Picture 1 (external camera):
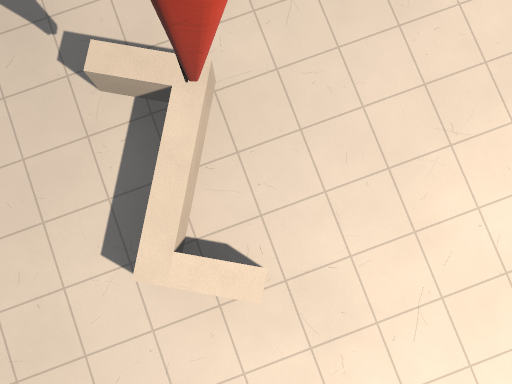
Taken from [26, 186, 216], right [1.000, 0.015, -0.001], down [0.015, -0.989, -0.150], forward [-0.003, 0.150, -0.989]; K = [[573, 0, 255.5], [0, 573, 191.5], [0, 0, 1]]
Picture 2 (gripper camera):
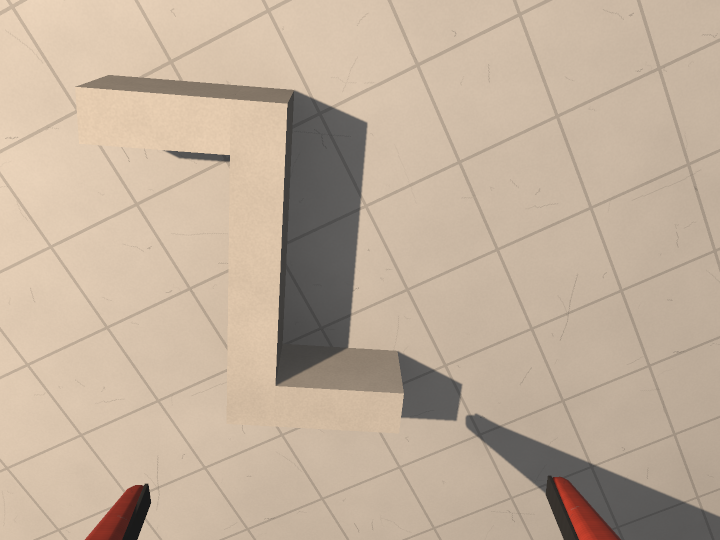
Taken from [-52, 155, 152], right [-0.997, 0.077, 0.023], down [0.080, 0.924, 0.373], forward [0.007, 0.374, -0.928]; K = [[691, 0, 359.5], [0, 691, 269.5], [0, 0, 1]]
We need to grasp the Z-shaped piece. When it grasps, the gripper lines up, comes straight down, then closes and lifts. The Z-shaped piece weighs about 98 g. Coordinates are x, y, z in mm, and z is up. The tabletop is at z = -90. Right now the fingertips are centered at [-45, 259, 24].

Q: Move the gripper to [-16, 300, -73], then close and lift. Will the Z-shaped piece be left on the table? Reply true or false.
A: true

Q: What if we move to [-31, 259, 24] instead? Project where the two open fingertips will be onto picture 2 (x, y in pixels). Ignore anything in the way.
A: [88, 497] and [485, 489]

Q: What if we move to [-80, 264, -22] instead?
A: [316, 391] and [623, 386]

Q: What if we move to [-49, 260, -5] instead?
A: [193, 420] and [530, 414]

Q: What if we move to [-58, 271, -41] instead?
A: [251, 382] and [530, 378]
